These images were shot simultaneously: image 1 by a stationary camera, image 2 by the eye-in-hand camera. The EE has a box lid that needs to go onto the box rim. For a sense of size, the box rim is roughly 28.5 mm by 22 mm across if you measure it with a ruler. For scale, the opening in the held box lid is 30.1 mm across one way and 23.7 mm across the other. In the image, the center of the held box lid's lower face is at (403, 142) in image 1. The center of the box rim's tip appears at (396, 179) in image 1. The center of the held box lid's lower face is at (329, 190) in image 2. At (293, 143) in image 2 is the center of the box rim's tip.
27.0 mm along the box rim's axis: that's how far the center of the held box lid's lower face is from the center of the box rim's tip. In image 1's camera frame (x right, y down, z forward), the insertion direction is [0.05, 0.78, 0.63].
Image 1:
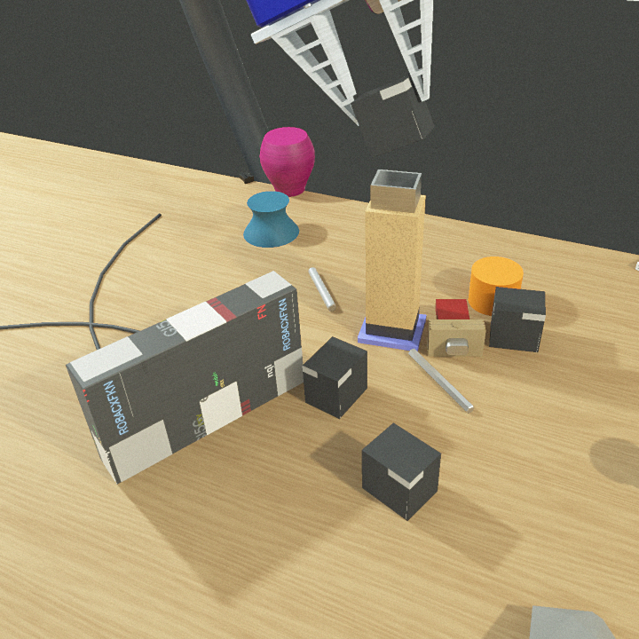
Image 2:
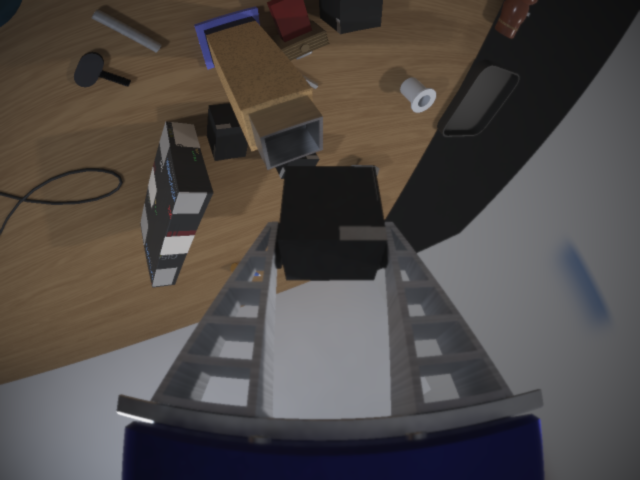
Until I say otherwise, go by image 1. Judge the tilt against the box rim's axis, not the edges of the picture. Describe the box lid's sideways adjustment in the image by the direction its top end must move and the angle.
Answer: Right, 22°
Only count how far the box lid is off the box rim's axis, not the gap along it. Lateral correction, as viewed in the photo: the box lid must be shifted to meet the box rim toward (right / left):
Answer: Left
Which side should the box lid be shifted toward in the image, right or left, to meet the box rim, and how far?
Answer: Left, 3.7 mm
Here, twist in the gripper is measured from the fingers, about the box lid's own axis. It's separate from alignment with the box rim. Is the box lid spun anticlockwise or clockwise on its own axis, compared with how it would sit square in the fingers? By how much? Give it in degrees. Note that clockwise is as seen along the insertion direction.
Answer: 0 degrees
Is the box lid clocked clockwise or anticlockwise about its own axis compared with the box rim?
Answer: Clockwise
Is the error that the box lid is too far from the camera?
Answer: No
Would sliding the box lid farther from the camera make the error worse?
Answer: No
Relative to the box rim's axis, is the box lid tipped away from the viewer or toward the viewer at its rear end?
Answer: Away
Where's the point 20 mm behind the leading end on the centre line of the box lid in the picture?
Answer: (391, 110)
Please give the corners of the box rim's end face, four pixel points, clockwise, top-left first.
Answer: (378, 169), (421, 173), (415, 189), (370, 185)
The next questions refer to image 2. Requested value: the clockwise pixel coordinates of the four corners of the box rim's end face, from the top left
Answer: (259, 137), (323, 116), (322, 149), (267, 170)
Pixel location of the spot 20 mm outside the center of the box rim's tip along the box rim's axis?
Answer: (312, 176)
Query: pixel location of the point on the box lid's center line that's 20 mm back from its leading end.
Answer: (330, 229)
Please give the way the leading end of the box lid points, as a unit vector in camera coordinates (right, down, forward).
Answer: [0.00, -0.83, 0.56]
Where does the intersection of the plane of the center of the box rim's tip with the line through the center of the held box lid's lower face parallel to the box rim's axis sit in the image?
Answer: (303, 146)
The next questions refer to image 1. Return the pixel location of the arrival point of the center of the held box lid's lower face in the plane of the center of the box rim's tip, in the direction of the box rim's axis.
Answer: (402, 182)
